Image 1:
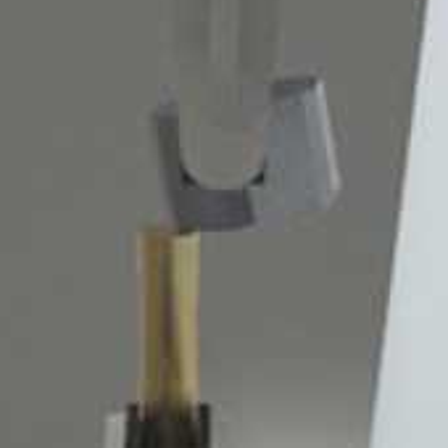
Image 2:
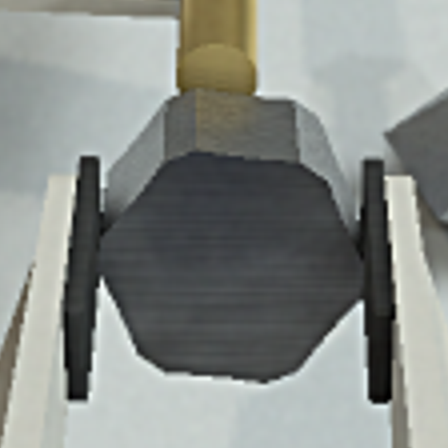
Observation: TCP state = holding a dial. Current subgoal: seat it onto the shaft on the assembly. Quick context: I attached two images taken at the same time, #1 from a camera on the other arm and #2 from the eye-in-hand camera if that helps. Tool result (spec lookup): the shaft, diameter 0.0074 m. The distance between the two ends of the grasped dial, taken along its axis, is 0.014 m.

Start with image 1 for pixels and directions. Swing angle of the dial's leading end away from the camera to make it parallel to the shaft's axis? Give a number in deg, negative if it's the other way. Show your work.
Leading end at [255, 207]
10 mm back along its center line: [241, 129]
If it were straight, that would be at [256, 128]
The difference has a component of 0.4 px away from the camera
At about 1.48 px/mm, that's 0.4 / 1.48 = 0.3 mm
Its tail end leans asin(0.3 / 10) = 2° that way, so its leading end points toward the camera
Final answer: 2
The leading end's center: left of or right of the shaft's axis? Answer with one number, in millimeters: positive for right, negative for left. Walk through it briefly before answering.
Leading end at [255, 207], shaft at [167, 230]
Gap along the axis ≈ 2.8 mm
Pushed straight on, it lands at [255, 228]
Its miss has a component of 87.2 px right
Scale that way ≈ 7.88 px/mm
Offset = 87.2 / 7.88 = 11.1 mm
Final answer: 11.1
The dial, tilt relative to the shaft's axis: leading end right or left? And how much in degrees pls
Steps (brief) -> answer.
Leading end at [255, 207]
10 mm back along its center line: [241, 129]
If it were straight, that would be at [256, 128]
The difference has a component of 15.5 px left
At about 8.03 px/mm, that's 15.5 / 8.03 = 1.9 mm
Its tail end leans asin(1.9 / 10) = 11° that way, so its leading end points right
Final answer: 11° right
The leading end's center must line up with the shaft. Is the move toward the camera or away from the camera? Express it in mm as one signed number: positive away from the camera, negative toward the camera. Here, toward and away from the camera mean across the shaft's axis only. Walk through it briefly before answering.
Image 1: leading end at [255, 207], shaft at [167, 230]
Image 2: leading end at [229, 199], shaft at [217, 79]
Let g be the gap along the axis, d the offset away from image 1's camera, and s the offset to the right in image 1
s ≈ 11.1 mm
In image 1 it looks 2.9 mm out along the axis: 0.97 g + 0.25 d - 0.01 s = 2.9
In image 2 it looks 1.5 mm across the axis (right is positive): 1.0 d + 0.04 s = 1.5
Solving: g = 2.8 mm, d = 1.1 mm
Final answer: -1.1
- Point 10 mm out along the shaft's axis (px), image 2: [215, 143]
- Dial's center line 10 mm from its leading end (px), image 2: [231, 247]
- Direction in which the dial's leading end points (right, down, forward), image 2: [-0.03, -0.37, 0.93]
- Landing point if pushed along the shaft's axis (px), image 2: [230, 181]
